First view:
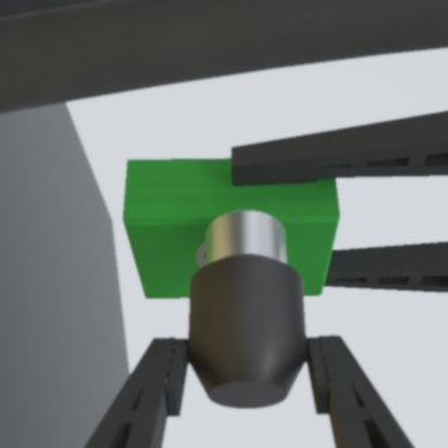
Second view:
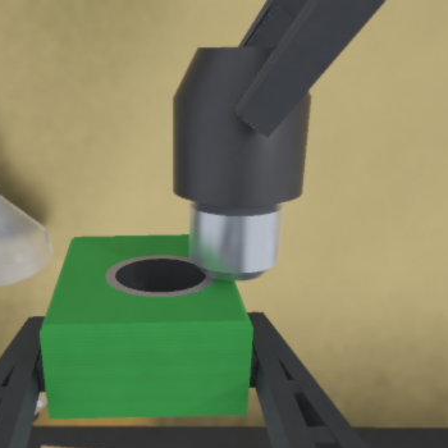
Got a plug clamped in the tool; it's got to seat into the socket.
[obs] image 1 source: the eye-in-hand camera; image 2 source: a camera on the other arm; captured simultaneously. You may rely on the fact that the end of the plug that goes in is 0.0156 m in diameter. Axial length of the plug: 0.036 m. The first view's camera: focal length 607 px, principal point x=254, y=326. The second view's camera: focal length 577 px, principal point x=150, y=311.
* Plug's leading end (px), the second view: x=233, y=269
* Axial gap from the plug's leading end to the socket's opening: 1 mm
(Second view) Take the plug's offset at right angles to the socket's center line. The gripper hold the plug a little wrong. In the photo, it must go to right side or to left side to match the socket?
Left side
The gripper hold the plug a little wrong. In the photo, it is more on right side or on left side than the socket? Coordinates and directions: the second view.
Right side
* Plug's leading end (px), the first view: x=245, y=226
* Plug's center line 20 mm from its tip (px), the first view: x=246, y=315
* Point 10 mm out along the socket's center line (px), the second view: x=160, y=219
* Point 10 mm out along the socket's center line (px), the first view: x=242, y=297
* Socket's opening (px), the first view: x=241, y=257
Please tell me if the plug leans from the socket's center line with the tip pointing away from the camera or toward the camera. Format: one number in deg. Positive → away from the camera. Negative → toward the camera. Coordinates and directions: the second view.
-1
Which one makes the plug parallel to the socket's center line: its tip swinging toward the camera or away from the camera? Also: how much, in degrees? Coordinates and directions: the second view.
1 deg away
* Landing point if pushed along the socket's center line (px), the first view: x=245, y=221
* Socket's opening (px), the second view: x=160, y=274
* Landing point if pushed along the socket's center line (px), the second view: x=232, y=274
